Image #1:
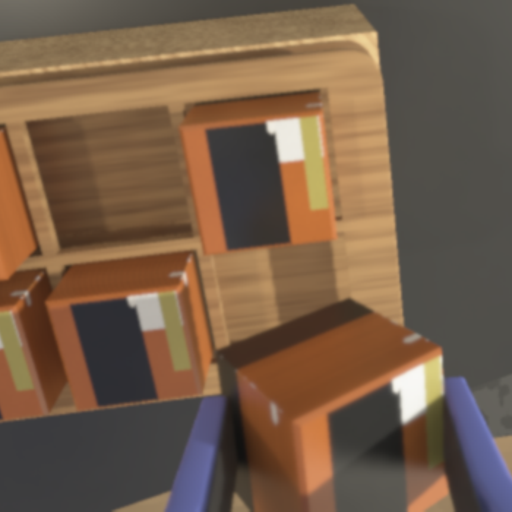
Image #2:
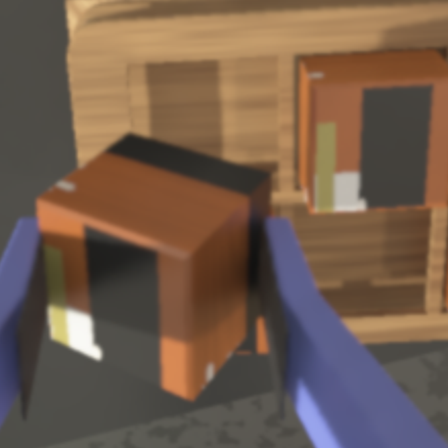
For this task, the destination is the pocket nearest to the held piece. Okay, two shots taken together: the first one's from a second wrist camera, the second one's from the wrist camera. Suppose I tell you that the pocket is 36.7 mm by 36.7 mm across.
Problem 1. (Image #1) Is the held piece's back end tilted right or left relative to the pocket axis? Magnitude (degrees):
Right, 31.8°
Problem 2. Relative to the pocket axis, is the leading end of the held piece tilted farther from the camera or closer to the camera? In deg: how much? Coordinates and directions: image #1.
Farther, 9.9°
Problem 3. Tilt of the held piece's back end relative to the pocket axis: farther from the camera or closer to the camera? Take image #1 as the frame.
Closer
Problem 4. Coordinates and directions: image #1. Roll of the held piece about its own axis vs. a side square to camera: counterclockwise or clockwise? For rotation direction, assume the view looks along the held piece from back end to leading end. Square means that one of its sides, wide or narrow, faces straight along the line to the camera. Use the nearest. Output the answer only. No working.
Clockwise
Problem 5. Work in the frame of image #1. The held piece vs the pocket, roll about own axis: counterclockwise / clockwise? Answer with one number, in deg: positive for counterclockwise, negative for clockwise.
-3.3
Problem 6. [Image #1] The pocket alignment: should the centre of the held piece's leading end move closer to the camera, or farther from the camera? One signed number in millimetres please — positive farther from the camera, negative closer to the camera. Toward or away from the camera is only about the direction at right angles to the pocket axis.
2.1
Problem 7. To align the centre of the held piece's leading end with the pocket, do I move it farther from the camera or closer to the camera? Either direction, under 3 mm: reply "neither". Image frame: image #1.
neither
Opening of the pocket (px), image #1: (285, 298)
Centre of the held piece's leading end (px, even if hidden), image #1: (291, 388)
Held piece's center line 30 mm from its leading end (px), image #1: (377, 460)
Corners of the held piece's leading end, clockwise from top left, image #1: (217, 350), (344, 300), (353, 420), (235, 483)
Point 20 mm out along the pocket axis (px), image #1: (282, 340)
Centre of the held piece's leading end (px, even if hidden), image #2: (200, 218)
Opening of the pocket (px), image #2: (205, 129)
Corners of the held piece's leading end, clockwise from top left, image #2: (135, 134), (270, 173), (265, 302), (140, 256)
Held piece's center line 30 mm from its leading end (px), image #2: (116, 298)
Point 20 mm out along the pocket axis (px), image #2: (209, 165)
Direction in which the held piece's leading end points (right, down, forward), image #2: [0.54, -0.42, 0.73]
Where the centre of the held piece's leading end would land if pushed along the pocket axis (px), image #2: (194, 136)
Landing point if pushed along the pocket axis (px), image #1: (295, 292)
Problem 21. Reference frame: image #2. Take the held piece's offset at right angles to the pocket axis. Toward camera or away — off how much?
1.5 mm away from the camera.
